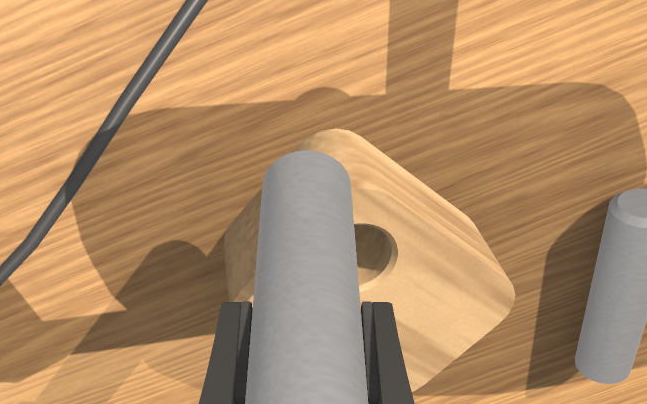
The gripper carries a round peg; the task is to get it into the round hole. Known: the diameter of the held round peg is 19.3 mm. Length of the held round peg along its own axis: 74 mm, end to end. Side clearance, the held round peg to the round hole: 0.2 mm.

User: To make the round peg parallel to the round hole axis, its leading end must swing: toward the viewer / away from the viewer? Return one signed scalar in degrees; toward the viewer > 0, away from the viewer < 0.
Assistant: -2

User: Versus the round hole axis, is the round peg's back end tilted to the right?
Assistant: No

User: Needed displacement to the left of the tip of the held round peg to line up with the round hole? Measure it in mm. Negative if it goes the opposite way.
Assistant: -4.8

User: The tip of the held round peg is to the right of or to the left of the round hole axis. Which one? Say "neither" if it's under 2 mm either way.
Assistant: Left

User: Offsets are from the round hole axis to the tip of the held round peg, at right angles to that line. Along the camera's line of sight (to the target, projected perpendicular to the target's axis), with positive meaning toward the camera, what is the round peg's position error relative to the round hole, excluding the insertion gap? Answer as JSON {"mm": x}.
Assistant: {"mm": 27.2}

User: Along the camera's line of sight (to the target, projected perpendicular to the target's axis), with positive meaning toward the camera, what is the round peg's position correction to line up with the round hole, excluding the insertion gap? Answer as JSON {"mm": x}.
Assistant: {"mm": -27.2}
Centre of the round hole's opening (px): (354, 260)
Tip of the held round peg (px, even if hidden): (306, 182)
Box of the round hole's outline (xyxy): [316, 227, 392, 290]
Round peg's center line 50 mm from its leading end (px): (306, 363)
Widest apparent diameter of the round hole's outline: 79 px
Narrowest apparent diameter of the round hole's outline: 59 px
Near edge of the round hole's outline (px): (345, 230)
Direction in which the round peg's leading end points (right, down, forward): [0.00, -0.71, 0.70]
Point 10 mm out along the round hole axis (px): (364, 286)
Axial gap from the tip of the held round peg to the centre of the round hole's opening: 1.6 mm
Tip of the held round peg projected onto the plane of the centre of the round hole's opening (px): (305, 178)
